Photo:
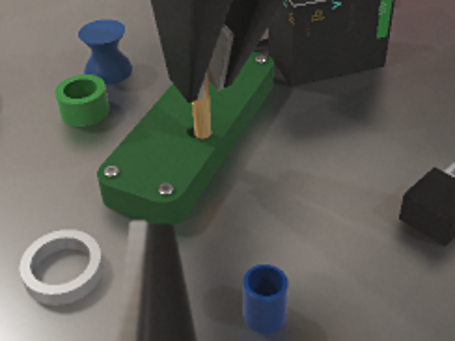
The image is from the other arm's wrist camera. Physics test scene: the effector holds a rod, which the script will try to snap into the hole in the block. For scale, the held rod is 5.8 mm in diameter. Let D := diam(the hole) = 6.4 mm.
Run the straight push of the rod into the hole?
Not yet. Move the rod 2.0 mm to the left and 3.9 mm further from the camera. Then guide it straight in.
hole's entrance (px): [197, 130]
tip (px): [203, 134]
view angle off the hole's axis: 51°
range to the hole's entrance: 22.5 cm
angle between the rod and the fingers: 16°
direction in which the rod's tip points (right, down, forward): [0.07, 0.79, 0.62]
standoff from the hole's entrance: 1.1 mm
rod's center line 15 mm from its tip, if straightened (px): [200, 100]
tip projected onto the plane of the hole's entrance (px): [203, 137]
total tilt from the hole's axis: 0°
